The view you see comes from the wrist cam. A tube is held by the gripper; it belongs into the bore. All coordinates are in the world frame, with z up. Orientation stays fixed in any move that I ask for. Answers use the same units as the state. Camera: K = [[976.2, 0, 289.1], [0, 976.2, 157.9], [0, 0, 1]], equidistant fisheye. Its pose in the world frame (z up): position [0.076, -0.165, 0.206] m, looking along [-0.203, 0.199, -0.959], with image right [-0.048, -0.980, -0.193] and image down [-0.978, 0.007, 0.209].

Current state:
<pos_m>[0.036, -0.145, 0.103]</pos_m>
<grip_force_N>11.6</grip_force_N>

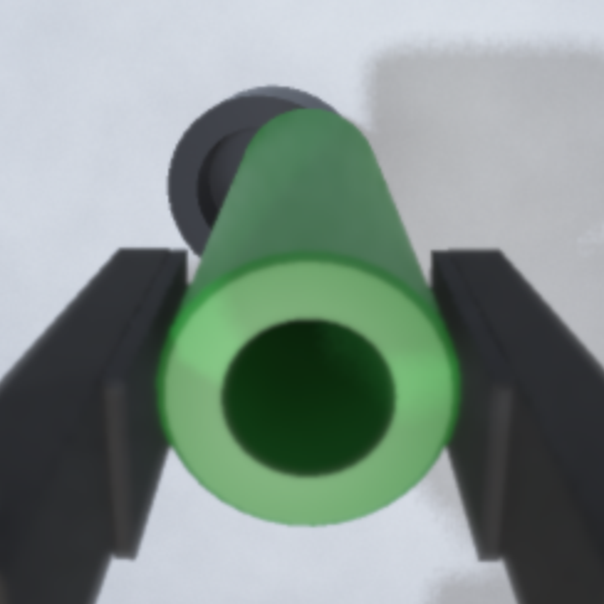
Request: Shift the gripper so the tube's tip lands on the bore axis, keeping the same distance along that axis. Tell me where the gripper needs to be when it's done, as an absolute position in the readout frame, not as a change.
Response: [0.032, -0.134, 0.103]
